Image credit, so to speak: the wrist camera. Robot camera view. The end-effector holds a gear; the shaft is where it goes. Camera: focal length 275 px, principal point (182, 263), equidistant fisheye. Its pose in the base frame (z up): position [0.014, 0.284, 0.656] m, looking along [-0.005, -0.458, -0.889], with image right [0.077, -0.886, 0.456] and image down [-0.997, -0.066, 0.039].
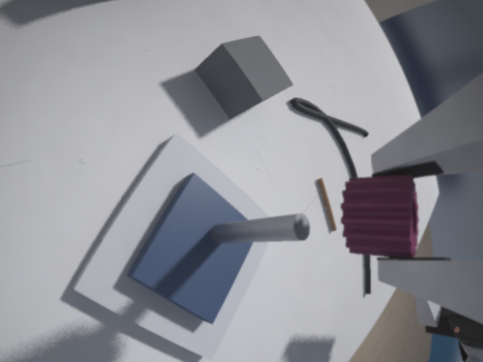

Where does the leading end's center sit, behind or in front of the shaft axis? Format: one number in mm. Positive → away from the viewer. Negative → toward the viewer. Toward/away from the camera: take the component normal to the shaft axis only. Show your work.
Leading end at (354, 216), shaft at (302, 227)
Gap along the axis ≈ 16.4 mm
Pushed straight on, it lands at (314, 219)
Its miss has a component of 13.2 px away from the viewer
Scale that way ≈ 1.64 px/mm
Offset = 13.2 / 1.64 = 8.0 mm
Answer: 8.0
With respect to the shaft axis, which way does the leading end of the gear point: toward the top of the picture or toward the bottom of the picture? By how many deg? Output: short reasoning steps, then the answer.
Leading end at (354, 216)
20 mm back along its center line: (412, 217)
If it were straight, that would be at (410, 212)
The difference has a component of 5.0 px toward the bottom of the picture
At about 3.5 px/mm, that's 5.0 / 3.5 = 1.4 mm
Its tail end leans asin(1.4 / 20) = 4° that way, so its leading end points toward the top of the picture
Answer: 4° up
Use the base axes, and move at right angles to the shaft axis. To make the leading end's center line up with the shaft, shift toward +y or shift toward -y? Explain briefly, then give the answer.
Move toward the bottom of the picture ≈ 2.3 mm, along [-0.98, -0.21, 0.00]
Move away from the viewer ≈ -8.0 mm, along [0.21, -0.98, 0.00]
y: 2.3 × -0.21 + -8.0 × -0.98 = 7.4 mm
Answer: +y
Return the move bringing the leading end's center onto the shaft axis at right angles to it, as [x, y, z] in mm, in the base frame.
[-4.0, 7.4, 0.0]
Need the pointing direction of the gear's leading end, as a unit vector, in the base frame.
[0.04, 0.14, -0.99]
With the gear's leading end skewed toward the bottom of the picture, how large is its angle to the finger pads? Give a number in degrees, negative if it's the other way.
-4
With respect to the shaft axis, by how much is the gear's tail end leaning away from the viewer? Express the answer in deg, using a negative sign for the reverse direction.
7
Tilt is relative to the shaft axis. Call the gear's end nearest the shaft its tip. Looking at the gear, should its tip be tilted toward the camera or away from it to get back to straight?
away
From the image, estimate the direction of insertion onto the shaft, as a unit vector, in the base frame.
[0.00, 0.00, -1.00]
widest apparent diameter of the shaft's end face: 28 px
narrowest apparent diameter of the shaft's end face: 16 px
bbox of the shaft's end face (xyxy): [293, 213, 310, 240]
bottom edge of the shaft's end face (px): (303, 240)
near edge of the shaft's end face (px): (293, 227)
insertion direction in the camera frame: [-0.46, -0.04, 0.89]
